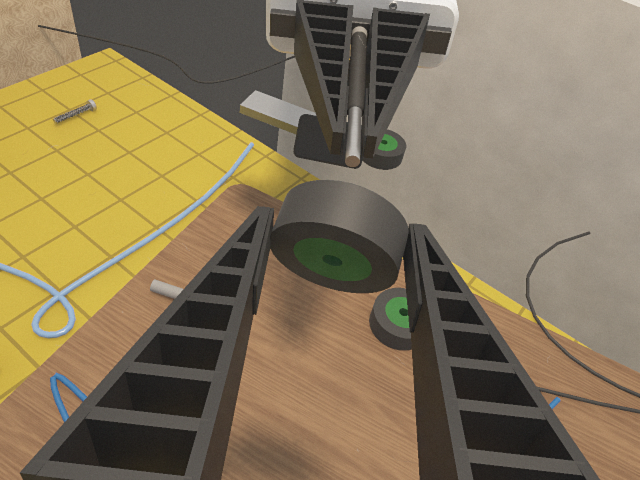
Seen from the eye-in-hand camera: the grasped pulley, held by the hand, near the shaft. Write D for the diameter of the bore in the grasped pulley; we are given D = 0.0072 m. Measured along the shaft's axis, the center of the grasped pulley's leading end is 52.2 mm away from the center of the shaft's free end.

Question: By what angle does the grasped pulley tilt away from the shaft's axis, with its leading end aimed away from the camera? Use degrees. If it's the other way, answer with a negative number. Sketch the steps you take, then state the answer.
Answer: Leading end at (345, 219)
10 mm back along its center line: (337, 242)
If it were straight, that would be at (344, 240)
The difference has a component of 3.9 px away from the camera
At about 1.95 px/mm, that's 3.9 / 1.95 = 2.0 mm
Its back end leans asin(2.0 / 10) = 12° that way, so its leading end points towards the camera
Answer: -12
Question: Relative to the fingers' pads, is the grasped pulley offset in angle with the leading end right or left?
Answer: right
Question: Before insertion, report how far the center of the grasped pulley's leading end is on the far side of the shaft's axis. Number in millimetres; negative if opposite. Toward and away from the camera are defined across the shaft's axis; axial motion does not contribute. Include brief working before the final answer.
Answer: Leading end at (345, 219), shaft at (352, 161)
Gap along the axis ≈ 52.2 mm
Pushed straight on, it lands at (350, 129)
Its miss has a component of 31.6 px towards the camera
Scale that way ≈ 1.87 px/mm
Offset = 31.6 / 1.87 = 16.9 mm
Answer: -16.9
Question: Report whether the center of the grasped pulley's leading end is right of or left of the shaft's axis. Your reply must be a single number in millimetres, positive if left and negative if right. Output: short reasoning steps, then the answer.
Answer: Leading end at (345, 219), shaft at (352, 161)
Gap along the axis ≈ 52.2 mm
Pushed straight on, it lands at (350, 129)
Its miss has a component of 3.4 px left
Scale that way ≈ 2.34 px/mm
Offset = 3.4 / 2.34 = 1.5 mm
Answer: 1.5
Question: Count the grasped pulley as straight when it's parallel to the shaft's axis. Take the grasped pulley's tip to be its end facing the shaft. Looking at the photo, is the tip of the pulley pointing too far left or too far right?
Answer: It's pointing too far right.
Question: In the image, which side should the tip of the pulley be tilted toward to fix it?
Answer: Left
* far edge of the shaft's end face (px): (352, 167)
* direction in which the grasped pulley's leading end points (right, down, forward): [0.29, -0.83, 0.48]
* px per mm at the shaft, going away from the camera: 1.8
